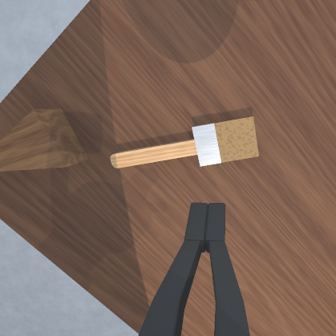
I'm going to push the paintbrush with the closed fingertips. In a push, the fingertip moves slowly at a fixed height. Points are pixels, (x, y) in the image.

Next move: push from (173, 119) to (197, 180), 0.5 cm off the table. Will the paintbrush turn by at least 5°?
Yes
